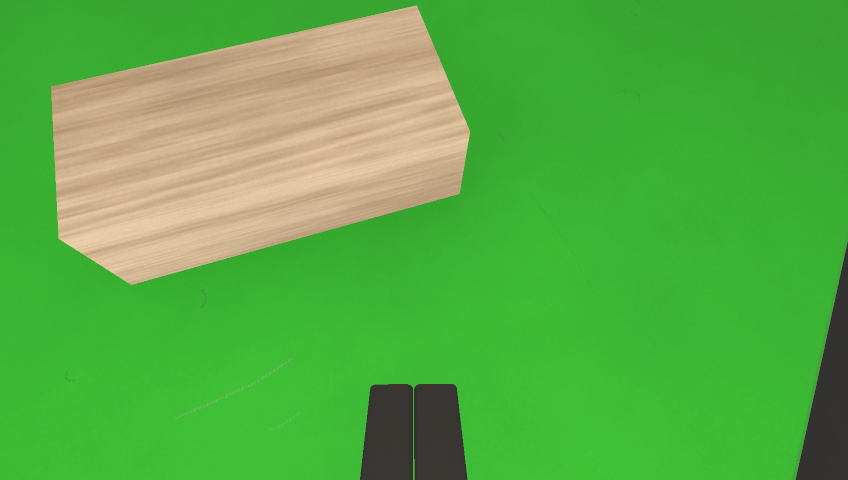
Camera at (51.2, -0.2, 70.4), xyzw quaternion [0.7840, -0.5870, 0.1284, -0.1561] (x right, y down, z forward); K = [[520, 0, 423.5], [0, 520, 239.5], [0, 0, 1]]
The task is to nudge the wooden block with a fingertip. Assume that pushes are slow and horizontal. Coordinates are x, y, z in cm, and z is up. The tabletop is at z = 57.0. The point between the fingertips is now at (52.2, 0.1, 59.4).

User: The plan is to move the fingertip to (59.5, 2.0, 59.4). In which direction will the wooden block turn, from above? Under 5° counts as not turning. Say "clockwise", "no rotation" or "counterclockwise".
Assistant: counterclockwise
